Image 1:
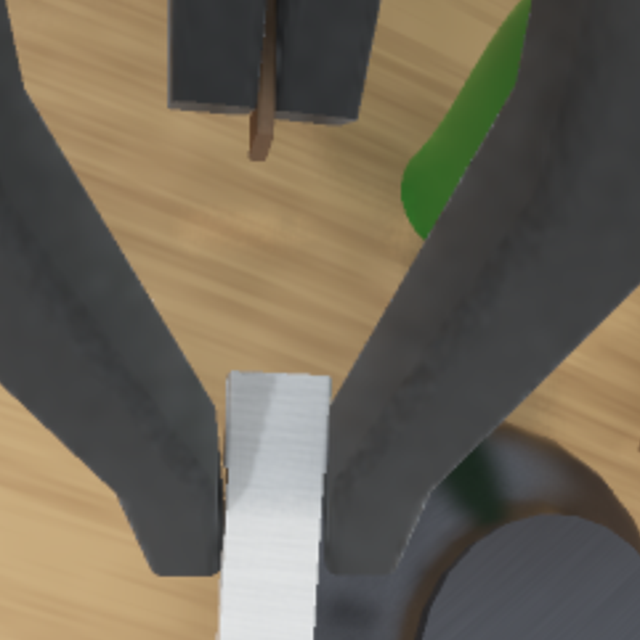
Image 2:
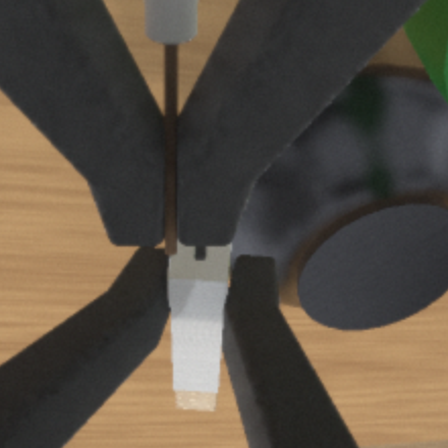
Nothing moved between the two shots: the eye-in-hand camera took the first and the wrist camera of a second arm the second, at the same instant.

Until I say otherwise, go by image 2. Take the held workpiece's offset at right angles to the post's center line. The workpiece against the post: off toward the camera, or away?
away
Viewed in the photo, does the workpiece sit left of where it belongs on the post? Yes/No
No
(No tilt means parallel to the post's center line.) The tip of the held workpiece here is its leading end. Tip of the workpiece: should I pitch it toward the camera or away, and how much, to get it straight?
Away, 16.9°
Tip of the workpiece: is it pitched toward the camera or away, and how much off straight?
Toward, 16.9°
